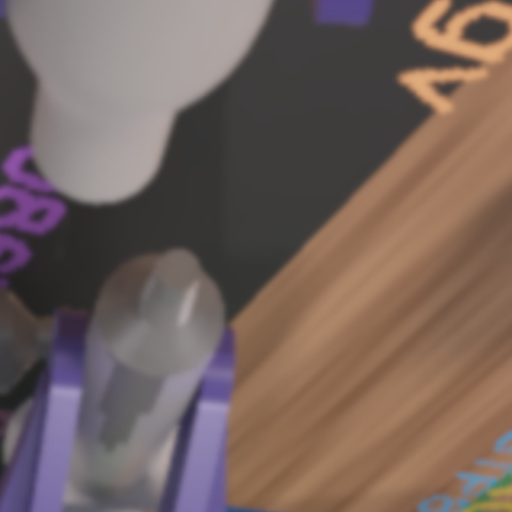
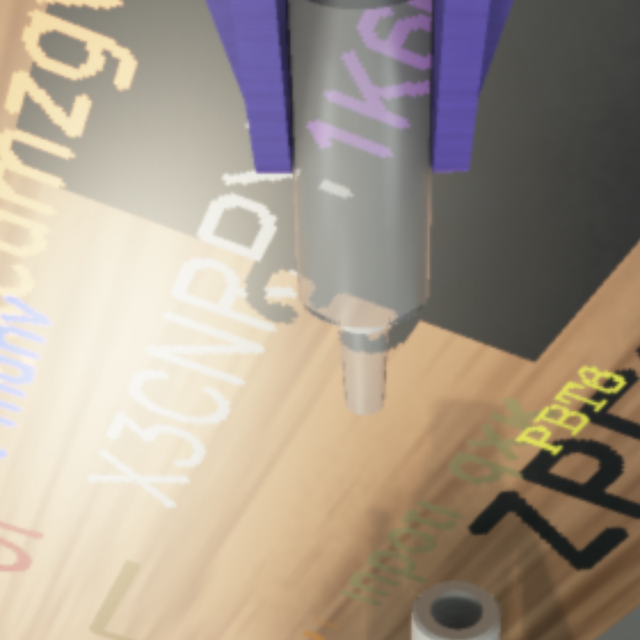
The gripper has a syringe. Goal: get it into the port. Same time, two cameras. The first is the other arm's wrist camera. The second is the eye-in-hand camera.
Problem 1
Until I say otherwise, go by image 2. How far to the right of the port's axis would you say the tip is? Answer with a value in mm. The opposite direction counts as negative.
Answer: -9
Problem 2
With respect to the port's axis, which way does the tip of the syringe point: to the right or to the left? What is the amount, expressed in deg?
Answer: 0 degrees
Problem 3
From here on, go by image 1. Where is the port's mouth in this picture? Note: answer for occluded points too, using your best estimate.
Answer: (96, 142)
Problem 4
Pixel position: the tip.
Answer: (178, 270)
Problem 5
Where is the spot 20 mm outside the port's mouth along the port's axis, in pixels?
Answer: (73, 239)
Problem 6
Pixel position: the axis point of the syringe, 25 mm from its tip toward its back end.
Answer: (144, 355)
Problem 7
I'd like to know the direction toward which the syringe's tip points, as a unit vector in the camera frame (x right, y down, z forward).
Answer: [0.12, -0.26, -0.96]
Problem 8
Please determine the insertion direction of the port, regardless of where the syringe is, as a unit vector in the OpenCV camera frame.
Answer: [0.12, -0.26, -0.96]
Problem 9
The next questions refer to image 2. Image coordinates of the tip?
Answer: (364, 403)
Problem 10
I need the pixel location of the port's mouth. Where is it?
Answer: (456, 609)
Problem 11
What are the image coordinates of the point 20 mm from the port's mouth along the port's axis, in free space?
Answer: (462, 459)
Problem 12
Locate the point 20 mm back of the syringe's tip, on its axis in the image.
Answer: (362, 212)
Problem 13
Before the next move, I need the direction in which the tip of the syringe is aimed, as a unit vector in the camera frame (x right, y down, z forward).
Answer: [0.01, 0.79, 0.61]
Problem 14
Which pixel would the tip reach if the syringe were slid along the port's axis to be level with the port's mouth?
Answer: (367, 606)
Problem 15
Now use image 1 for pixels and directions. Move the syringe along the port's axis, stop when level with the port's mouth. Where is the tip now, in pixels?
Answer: (227, 149)
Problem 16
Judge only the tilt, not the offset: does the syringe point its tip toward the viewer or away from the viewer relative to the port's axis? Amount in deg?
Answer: 0 degrees
